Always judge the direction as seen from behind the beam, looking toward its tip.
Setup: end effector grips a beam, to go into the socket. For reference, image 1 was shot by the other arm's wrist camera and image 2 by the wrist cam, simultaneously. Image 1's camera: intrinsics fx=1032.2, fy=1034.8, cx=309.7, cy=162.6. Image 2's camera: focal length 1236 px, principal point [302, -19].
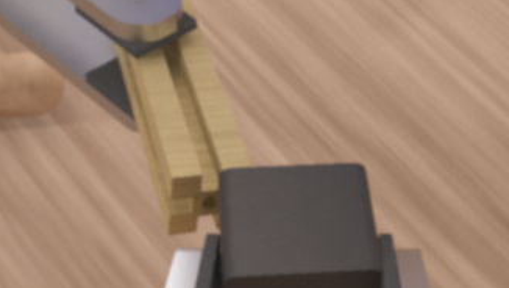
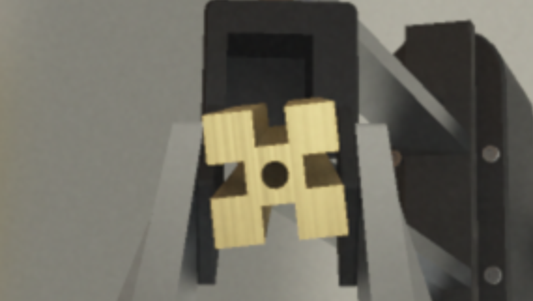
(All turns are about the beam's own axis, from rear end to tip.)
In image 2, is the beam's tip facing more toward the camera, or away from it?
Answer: away
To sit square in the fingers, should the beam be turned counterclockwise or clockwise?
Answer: clockwise
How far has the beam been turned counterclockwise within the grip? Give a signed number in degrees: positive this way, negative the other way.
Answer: +6.9
